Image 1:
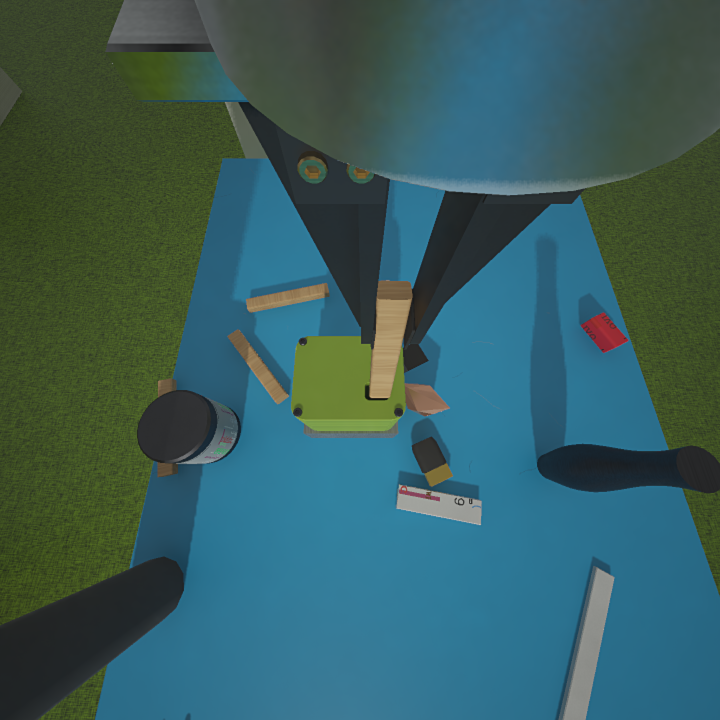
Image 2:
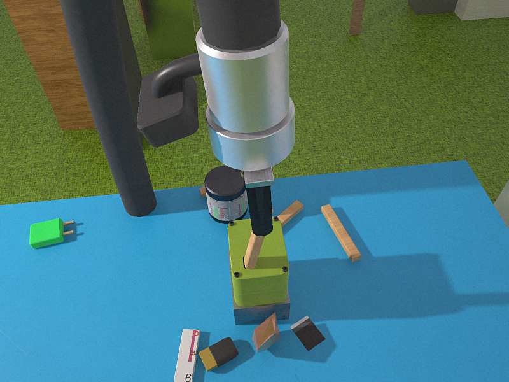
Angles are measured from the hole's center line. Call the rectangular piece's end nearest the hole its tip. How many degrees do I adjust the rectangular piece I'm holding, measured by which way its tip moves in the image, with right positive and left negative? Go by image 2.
11°
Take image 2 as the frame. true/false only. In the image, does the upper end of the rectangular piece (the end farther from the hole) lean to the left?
false
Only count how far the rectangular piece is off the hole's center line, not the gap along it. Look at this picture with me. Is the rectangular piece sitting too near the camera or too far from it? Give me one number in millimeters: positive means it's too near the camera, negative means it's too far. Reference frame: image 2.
+2.0 mm
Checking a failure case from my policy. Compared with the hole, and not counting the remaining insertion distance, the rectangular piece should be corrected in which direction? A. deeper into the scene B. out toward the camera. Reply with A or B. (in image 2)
A
